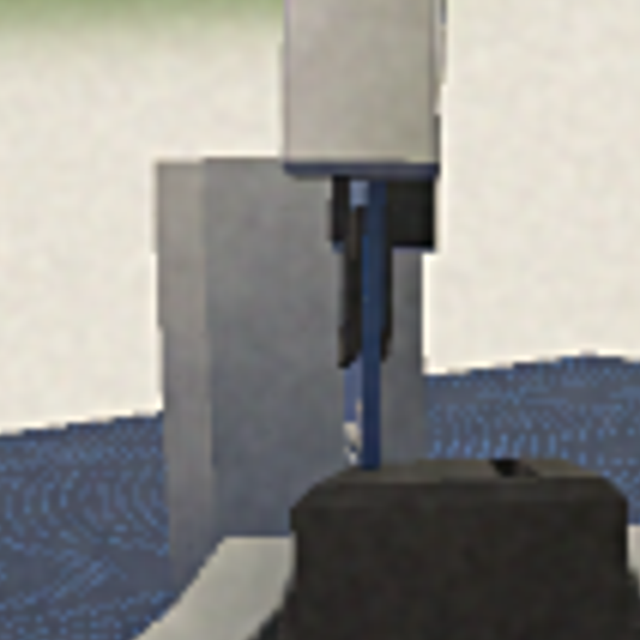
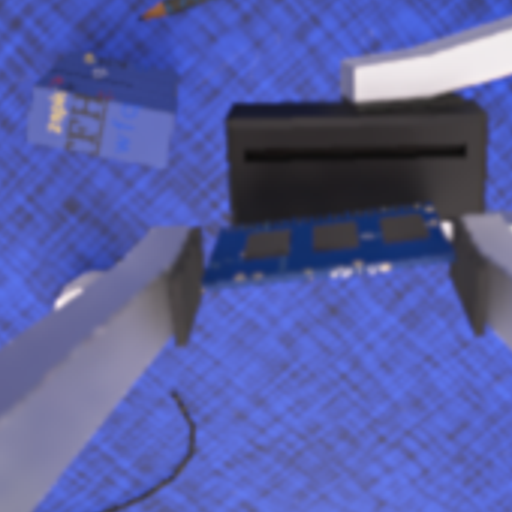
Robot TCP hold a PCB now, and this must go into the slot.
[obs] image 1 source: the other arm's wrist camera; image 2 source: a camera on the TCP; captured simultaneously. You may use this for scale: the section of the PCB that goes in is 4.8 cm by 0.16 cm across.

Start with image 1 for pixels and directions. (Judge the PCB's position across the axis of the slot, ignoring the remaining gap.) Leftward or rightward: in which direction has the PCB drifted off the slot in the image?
Leftward

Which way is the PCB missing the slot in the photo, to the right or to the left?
It's missing it to the left.

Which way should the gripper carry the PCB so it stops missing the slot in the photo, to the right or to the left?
It should carry it to the right.

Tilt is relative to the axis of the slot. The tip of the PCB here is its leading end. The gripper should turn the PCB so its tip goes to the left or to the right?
So the tip goes to the right.

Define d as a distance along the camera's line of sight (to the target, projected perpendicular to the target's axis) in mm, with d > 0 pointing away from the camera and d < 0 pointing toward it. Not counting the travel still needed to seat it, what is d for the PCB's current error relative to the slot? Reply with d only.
7

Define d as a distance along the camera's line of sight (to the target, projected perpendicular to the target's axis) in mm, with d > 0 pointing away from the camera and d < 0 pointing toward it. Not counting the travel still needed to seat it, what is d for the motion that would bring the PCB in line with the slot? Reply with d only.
-7

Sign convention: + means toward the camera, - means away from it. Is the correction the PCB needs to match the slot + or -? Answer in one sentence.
The correction is +.
